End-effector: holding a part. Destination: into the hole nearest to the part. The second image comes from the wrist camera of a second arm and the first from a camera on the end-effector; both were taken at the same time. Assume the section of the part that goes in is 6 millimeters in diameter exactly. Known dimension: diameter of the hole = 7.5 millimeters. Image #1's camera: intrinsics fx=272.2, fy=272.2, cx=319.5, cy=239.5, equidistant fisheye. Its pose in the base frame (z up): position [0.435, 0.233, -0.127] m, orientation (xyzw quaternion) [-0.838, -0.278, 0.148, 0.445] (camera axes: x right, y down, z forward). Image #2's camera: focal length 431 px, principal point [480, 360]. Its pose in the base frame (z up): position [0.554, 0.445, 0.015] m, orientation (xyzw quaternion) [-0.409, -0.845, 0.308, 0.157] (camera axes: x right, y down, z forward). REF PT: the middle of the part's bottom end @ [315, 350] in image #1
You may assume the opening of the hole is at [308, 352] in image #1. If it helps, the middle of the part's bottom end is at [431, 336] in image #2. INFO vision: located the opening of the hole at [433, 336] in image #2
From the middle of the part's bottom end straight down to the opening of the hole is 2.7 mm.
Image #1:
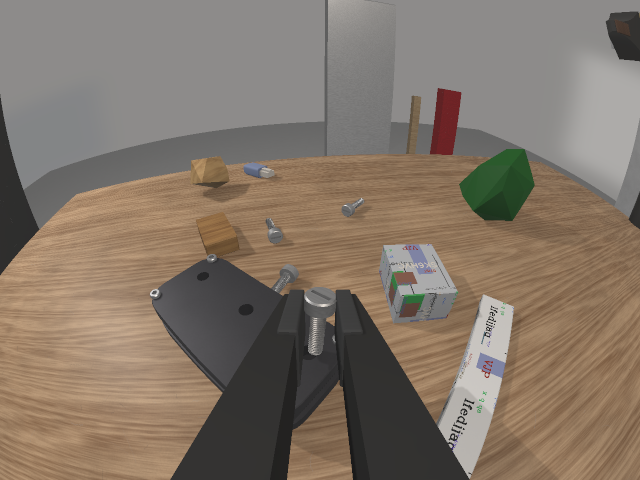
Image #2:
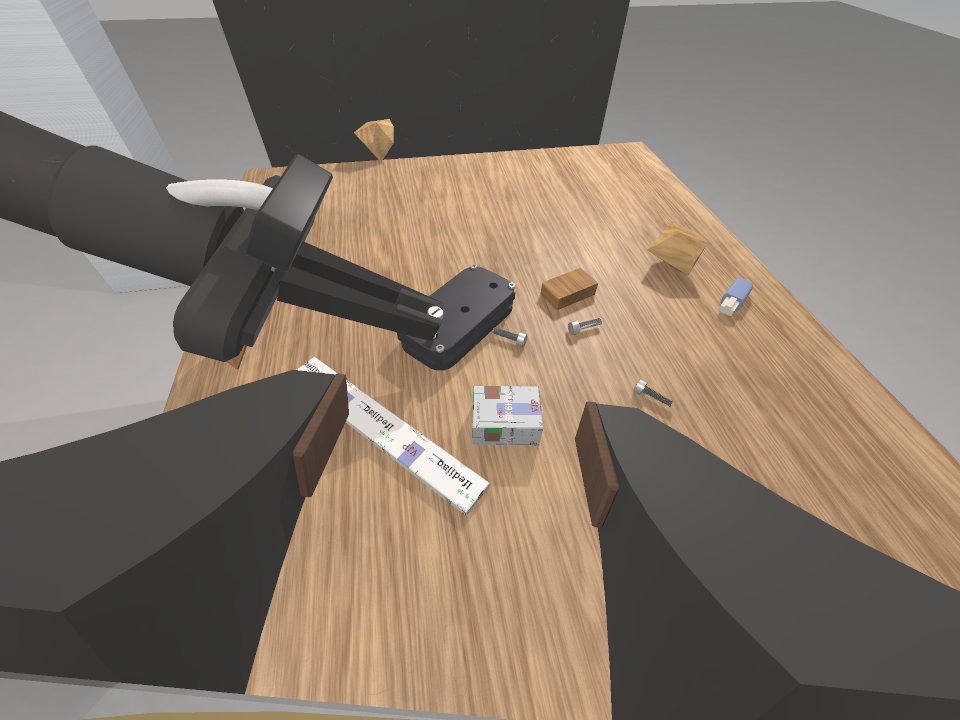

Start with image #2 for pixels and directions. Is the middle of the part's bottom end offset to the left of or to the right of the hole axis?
Left
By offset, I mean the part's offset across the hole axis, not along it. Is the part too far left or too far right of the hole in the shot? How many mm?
Left, 1 mm
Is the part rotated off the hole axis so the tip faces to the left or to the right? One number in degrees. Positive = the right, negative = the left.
-9
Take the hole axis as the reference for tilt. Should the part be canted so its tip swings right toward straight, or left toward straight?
Right
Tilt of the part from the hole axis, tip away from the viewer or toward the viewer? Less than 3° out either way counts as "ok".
Away
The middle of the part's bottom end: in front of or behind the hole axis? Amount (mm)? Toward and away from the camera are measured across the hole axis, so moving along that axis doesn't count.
In front, 3 mm
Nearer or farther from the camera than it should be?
nearer
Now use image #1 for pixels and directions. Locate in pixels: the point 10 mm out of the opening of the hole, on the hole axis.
[307, 338]
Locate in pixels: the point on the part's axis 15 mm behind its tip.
[317, 323]
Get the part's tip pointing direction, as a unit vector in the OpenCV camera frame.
[-0.08, 0.91, 0.41]
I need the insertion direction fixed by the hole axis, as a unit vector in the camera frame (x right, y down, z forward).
[0.00, 0.83, 0.56]
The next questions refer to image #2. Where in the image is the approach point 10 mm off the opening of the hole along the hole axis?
[432, 326]
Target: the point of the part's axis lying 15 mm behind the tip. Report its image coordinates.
[433, 323]
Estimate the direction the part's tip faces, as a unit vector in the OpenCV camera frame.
[-0.18, 0.57, 0.80]
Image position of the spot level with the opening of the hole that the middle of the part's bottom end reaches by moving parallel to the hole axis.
[432, 338]
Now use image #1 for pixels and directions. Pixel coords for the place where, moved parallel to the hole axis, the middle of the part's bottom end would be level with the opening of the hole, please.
[315, 353]
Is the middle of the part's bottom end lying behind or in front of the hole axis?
In front
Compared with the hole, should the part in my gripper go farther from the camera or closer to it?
It should go farther from the camera.
